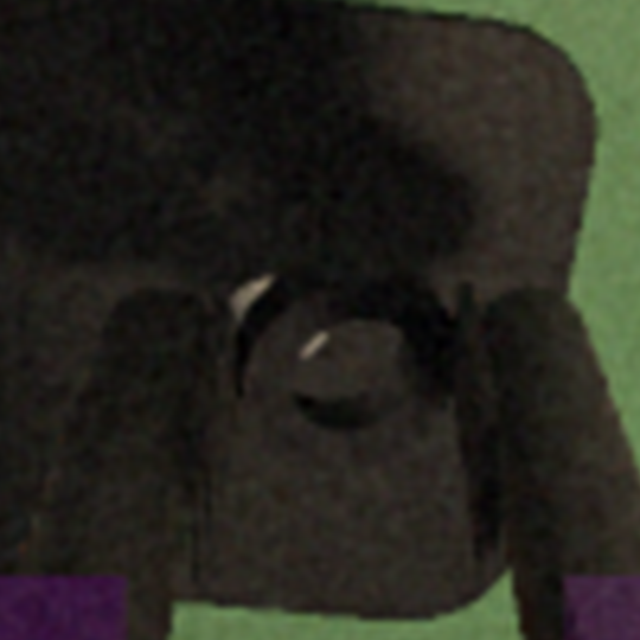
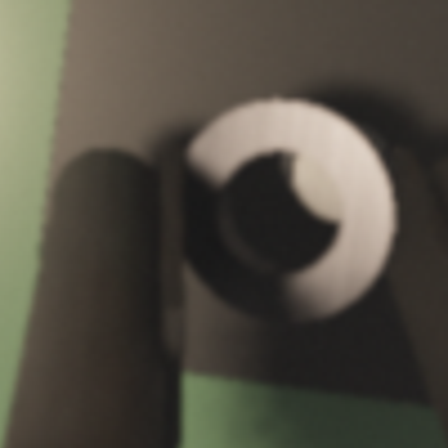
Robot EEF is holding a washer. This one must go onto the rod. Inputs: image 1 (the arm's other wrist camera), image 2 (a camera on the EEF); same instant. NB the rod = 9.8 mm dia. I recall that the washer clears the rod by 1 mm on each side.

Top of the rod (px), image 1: (275, 321)
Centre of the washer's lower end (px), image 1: (338, 345)
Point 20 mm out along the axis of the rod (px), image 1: (269, 444)
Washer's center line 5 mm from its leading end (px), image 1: (353, 374)
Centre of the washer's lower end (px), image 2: (290, 205)
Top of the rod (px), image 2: (343, 171)
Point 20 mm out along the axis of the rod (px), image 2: (372, 195)
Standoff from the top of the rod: 8.0 mm
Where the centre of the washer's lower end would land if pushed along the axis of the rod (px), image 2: (283, 195)
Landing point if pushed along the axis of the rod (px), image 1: (338, 299)
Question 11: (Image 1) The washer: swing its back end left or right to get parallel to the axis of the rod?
Left
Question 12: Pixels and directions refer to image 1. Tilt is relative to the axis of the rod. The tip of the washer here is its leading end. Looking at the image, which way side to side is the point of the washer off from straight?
Left
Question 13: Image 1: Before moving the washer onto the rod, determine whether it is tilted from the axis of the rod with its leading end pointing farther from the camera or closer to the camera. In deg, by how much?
Farther, 1.0°
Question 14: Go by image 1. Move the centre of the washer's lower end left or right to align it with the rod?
Left
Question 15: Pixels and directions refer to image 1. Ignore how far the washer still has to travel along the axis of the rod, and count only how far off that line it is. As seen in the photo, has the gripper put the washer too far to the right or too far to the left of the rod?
It has put it too far to the right.
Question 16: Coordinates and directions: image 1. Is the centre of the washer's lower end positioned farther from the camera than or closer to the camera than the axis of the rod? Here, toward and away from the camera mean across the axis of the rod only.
Closer
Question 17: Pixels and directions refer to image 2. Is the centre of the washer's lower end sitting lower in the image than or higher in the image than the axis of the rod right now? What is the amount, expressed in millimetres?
Lower, 2.4 mm
